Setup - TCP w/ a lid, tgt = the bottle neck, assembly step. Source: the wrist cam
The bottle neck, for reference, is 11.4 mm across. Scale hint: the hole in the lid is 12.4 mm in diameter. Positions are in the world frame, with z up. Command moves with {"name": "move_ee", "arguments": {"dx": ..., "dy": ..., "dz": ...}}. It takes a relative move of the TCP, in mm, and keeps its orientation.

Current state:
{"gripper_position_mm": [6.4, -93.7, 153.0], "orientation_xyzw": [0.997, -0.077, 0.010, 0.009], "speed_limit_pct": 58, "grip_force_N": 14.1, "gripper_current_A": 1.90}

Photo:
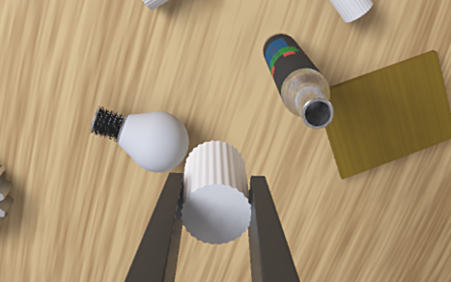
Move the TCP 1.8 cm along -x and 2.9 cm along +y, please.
{"name": "move_ee", "arguments": {"dx": -18.0, "dy": 29.0, "dz": 0.0}}
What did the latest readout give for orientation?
[0.997, -0.077, 0.010, 0.009]
